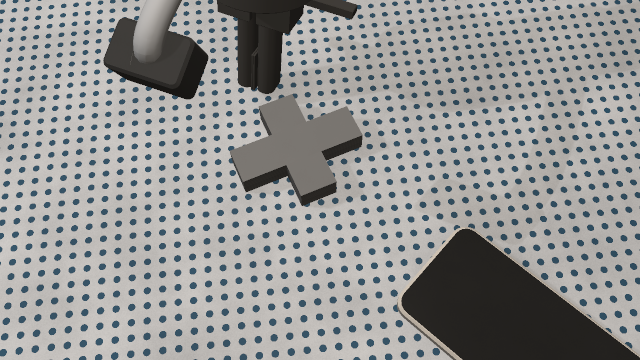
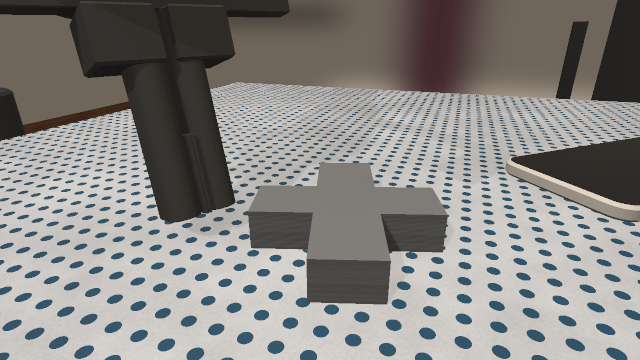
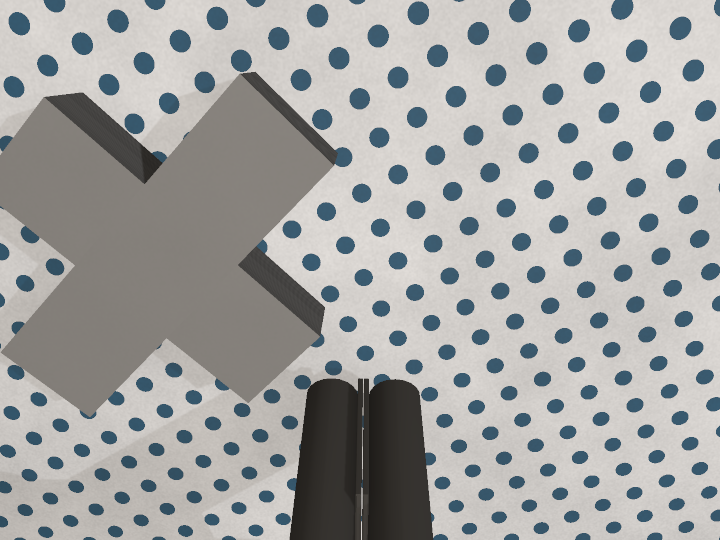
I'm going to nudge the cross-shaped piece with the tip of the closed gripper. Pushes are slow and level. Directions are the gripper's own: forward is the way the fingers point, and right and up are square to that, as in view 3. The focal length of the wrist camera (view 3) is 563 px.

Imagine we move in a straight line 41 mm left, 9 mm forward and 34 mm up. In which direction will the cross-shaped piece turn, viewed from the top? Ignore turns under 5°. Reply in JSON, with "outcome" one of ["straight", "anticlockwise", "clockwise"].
{"outcome": "straight"}
